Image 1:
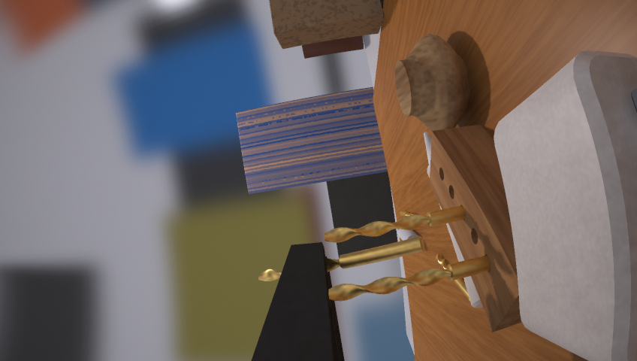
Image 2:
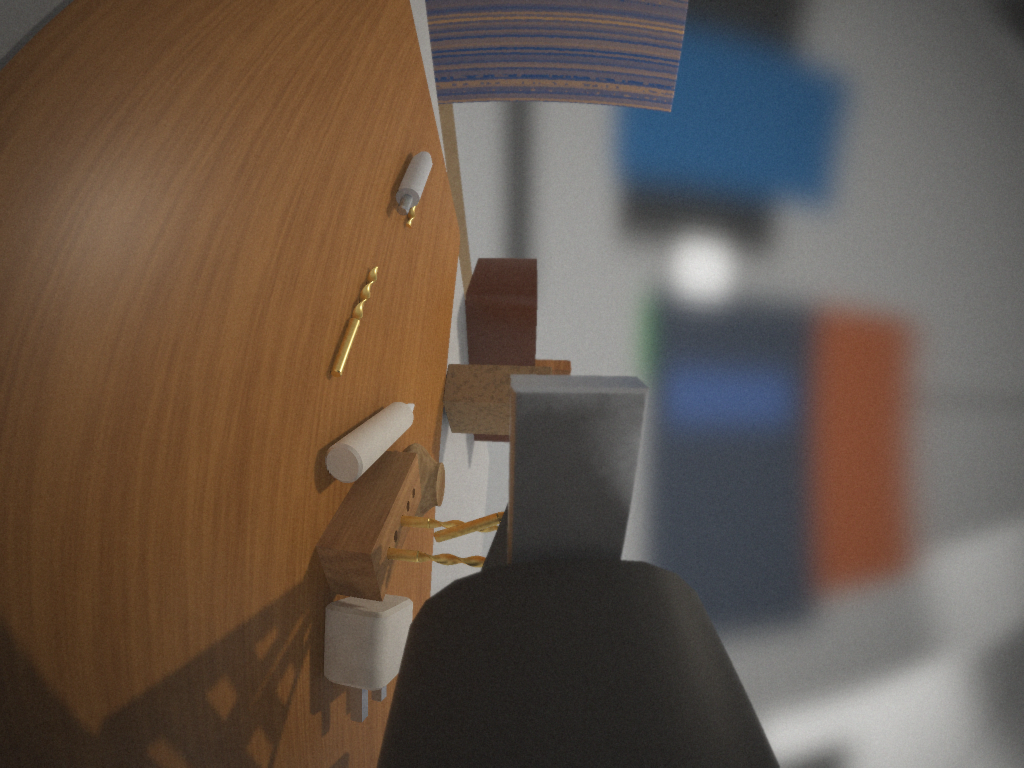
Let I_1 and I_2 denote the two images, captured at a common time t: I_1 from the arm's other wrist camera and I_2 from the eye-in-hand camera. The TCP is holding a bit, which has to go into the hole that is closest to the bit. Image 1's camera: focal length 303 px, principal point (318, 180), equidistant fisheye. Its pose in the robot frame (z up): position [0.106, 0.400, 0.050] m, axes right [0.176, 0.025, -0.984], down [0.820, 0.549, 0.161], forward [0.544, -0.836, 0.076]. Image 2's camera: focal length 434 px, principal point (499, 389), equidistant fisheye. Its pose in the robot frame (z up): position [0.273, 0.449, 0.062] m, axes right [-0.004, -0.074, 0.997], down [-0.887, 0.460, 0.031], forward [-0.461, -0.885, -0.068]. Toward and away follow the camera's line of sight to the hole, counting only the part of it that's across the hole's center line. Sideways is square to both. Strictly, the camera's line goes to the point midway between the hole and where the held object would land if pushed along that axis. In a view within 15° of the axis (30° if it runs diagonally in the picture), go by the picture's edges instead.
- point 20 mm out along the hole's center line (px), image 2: (452, 541)
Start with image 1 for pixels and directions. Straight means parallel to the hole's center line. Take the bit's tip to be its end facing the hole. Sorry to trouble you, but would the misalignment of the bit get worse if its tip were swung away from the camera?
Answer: No
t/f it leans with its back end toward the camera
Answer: false
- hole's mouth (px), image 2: (395, 536)
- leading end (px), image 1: (422, 243)
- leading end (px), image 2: (435, 537)
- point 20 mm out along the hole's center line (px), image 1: (401, 251)
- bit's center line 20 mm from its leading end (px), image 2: (490, 520)
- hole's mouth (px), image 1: (474, 236)
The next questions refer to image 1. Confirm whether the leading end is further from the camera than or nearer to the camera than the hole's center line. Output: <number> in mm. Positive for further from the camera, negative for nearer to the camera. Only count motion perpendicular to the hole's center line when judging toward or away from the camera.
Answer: 0.8
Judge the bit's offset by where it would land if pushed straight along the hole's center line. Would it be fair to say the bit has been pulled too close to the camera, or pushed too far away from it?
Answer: pushed
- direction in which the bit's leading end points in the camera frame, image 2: [-0.94, 0.33, 0.03]
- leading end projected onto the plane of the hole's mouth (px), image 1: (472, 232)
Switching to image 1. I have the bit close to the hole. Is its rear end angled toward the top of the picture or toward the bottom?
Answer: Bottom
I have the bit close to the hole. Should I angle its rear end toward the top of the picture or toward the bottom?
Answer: Top
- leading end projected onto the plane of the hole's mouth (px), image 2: (396, 533)
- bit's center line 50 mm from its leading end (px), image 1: (264, 275)
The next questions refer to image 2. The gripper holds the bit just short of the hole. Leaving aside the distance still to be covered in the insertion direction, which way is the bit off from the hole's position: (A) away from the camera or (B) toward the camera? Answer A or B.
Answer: A
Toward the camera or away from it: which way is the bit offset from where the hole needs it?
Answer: Away
